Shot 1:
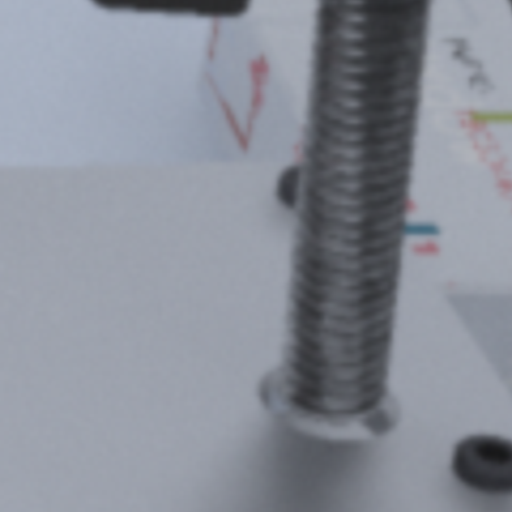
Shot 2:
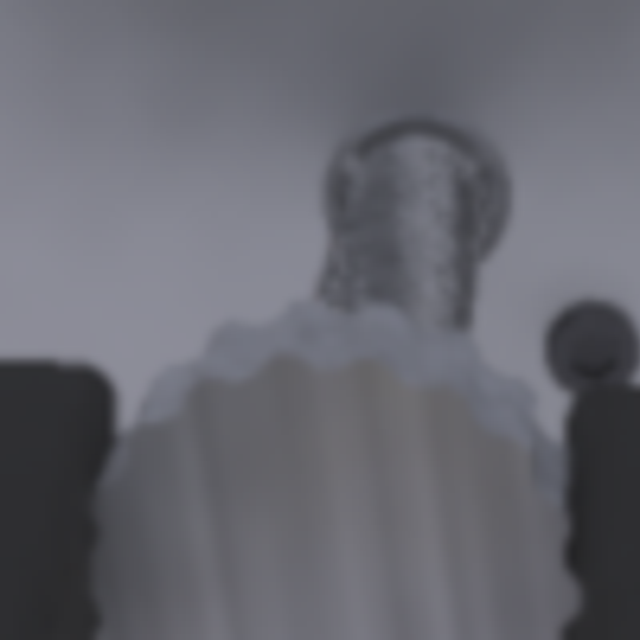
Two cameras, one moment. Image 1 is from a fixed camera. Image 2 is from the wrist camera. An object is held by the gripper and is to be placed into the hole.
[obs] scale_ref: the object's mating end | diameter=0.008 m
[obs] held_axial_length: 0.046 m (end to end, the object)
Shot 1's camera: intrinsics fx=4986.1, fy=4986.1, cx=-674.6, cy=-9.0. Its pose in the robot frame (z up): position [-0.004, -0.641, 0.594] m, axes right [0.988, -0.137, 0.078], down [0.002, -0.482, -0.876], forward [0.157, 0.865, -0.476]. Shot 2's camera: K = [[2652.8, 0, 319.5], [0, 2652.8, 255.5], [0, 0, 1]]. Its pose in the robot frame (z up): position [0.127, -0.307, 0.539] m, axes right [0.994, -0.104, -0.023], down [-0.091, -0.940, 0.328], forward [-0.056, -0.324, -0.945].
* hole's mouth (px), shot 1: (329,400)
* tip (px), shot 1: (330,395)
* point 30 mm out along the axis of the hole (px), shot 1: (404,40)
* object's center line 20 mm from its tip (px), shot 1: (356,160)
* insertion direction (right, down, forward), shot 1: [-0.08, 0.88, 0.48]
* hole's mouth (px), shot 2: (417,199)
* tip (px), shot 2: (416,203)
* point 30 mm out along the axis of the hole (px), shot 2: (424,409)
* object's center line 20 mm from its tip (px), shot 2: (385,339)
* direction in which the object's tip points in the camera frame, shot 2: [0.11, -0.34, 0.93]
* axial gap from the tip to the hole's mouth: 0 mm
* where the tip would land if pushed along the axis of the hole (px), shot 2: (416,201)
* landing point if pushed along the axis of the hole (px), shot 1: (329,401)
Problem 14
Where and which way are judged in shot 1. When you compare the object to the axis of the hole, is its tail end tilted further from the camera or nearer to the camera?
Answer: nearer
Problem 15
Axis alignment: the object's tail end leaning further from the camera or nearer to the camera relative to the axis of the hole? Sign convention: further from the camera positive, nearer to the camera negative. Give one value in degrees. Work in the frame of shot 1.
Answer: -2
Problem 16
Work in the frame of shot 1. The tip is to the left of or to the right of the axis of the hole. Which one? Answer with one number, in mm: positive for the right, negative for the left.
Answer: 0
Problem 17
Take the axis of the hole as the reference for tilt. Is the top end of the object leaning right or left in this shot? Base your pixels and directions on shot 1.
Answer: Left.
